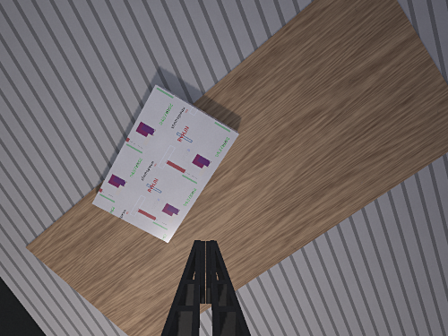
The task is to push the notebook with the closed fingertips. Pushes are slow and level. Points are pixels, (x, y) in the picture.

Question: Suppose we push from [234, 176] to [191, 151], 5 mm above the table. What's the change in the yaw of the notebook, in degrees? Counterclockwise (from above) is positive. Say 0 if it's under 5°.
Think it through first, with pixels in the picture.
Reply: In the picture, it goes mostly left.
The center of mass is at [163, 168].
The push's line passes above the center of mass.
Pushing left, above the center of mass, turns it counterclockwise.
Answer: 18
